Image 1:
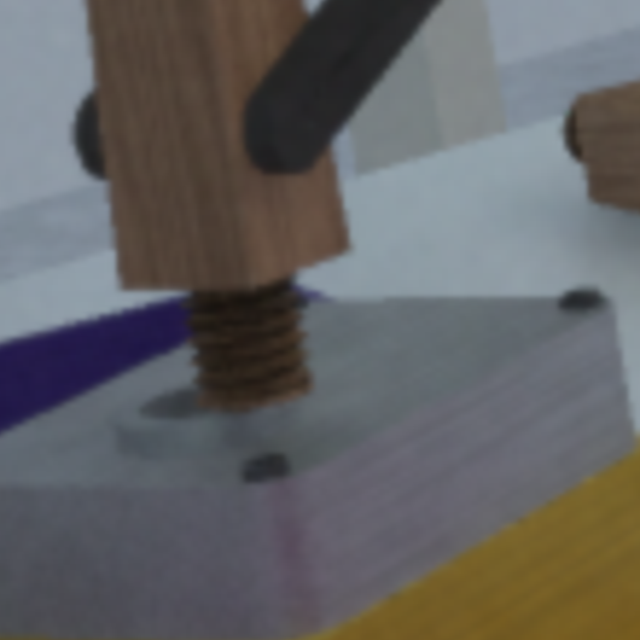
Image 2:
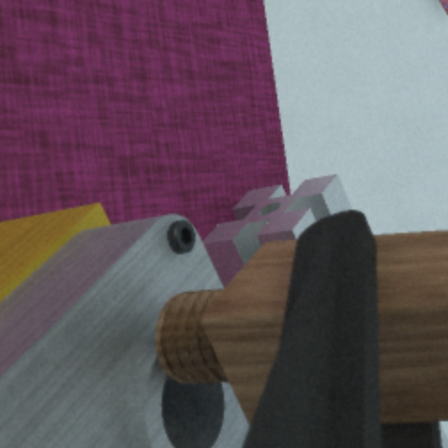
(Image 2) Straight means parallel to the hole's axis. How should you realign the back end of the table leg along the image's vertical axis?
Tilt it up

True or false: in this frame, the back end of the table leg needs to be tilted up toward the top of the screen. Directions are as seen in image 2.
True

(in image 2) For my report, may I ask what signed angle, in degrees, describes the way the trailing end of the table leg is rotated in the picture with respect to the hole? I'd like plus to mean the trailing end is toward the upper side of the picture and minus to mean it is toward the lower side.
-2°

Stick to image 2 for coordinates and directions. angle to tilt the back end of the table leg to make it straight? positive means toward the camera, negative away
-2°

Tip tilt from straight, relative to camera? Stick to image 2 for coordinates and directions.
2° away from the camera.

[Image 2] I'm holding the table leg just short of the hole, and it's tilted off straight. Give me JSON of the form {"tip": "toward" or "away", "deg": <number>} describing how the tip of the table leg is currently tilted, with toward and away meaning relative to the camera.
{"tip": "away", "deg": 2}

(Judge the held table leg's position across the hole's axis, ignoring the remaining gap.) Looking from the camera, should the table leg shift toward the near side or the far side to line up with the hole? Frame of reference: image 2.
Far side

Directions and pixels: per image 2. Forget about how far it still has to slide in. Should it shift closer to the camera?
No

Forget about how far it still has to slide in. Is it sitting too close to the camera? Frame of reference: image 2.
Yes

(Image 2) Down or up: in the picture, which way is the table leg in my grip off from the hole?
up

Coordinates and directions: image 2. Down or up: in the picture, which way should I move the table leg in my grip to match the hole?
down

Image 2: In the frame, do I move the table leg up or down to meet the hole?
down
